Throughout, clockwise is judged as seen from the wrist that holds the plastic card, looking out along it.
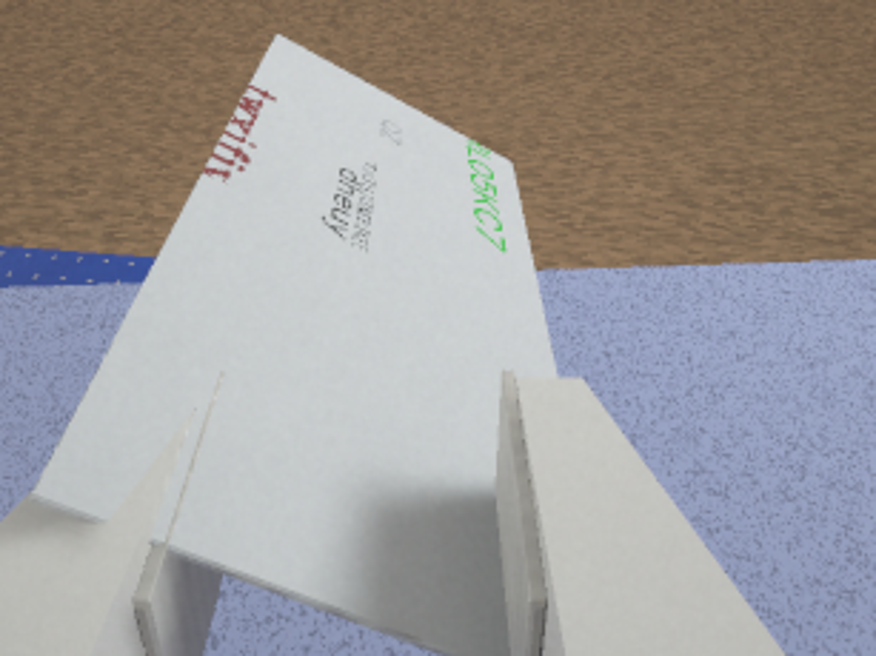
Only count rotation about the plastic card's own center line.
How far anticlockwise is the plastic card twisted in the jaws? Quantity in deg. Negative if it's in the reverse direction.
-32
